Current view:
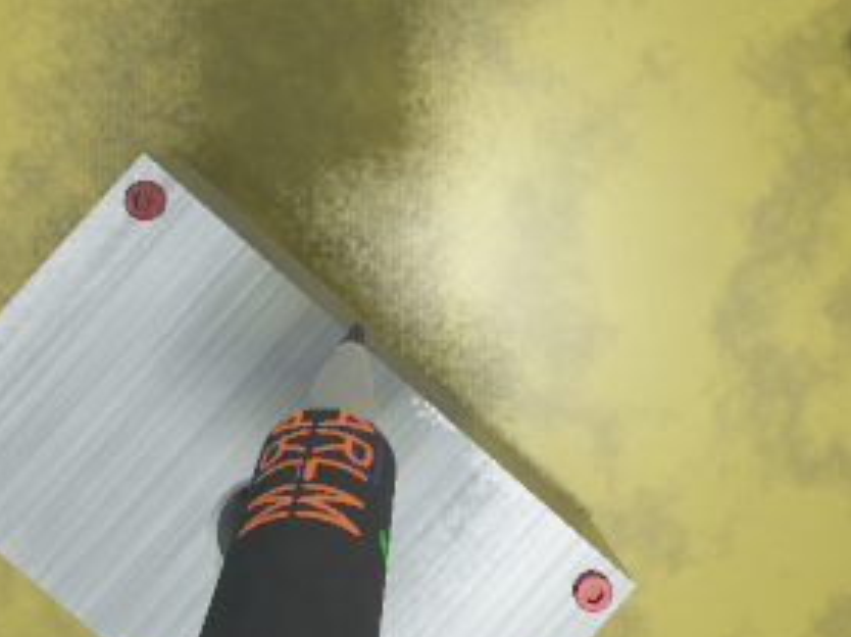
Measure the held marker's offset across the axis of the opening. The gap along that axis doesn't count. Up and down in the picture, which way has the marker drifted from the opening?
Up
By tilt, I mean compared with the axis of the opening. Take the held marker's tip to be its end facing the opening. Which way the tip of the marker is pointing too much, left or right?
It points too much to the right.
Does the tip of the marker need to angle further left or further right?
Further left
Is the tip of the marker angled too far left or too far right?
Too far right
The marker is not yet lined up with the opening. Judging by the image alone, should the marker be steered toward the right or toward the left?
Toward the left
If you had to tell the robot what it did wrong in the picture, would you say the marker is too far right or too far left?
I'd say it's too far right.
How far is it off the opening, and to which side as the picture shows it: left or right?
15 mm to the right
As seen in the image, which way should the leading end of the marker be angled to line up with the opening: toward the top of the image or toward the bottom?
bottom
